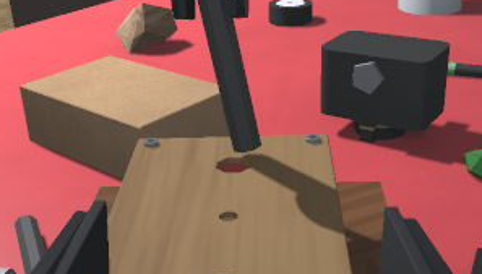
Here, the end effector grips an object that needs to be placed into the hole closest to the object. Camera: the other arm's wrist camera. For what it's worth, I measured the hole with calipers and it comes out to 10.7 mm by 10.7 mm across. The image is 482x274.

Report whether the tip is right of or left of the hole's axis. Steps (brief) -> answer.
Tip at (247, 146), hole at (233, 164)
Gap along the axis ≈ 3.6 mm
Pushed straight in, it lands at (247, 156)
Its miss has a component of 14.7 px right
Scale that way ≈ 3.03 px/mm
Offset = 14.7 / 3.03 = 4.9 mm
Answer: Right
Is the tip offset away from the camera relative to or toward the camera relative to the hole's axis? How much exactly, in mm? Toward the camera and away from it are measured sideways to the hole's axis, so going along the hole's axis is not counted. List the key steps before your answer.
Tip at (247, 146), hole at (233, 164)
Gap along the axis ≈ 3.6 mm
Pushed straight in, it lands at (247, 156)
Its miss has a component of 7.7 px away from the camera
Scale that way ≈ 1.32 px/mm
Offset = 7.7 / 1.32 = 5.8 mm
Answer: Away, 5.8 mm
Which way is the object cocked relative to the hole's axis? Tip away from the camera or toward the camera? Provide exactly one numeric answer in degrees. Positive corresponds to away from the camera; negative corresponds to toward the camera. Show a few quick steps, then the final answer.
Tip at (247, 146)
30 mm back along its center line: (227, 60)
If it were straight, that would be at (244, 59)
The difference has a component of 1.8 px away from the camera
At about 1.0 px/mm, that's 1.8 / 1.0 = 1.8 mm
Its rear end leans asin(1.8 / 30) = 3° that way, so its tip points toward the camera
Answer: -3
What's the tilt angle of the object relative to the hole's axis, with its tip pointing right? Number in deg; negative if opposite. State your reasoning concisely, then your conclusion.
Tip at (247, 146)
30 mm back along its center line: (227, 60)
If it were straight, that would be at (244, 59)
The difference has a component of 16.8 px left
At about 3.19 px/mm, that's 16.8 / 3.19 = 5.3 mm
Its rear end leans asin(5.3 / 30) = 10° that way, so its tip points right
Answer: 10
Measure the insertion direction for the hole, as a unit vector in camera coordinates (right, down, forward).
[0.05, 0.88, 0.47]
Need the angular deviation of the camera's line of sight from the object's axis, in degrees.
69°
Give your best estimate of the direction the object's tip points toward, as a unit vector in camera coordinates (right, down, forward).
[0.22, 0.89, 0.40]
